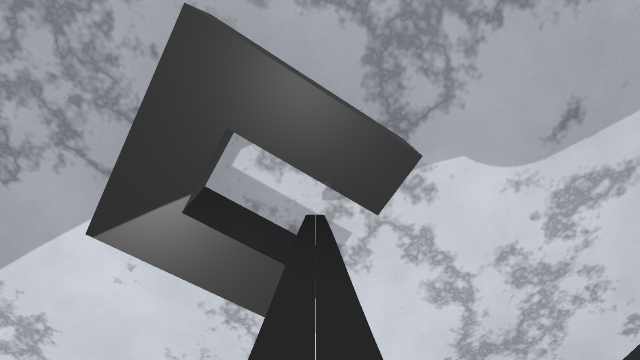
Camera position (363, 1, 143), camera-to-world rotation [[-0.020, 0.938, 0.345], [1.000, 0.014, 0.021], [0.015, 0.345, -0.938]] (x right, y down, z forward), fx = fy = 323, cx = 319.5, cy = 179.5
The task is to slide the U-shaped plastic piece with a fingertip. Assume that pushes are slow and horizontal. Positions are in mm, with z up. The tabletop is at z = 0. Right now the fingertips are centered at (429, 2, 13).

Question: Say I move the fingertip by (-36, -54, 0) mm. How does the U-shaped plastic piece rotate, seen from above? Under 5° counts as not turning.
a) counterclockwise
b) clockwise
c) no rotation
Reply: c
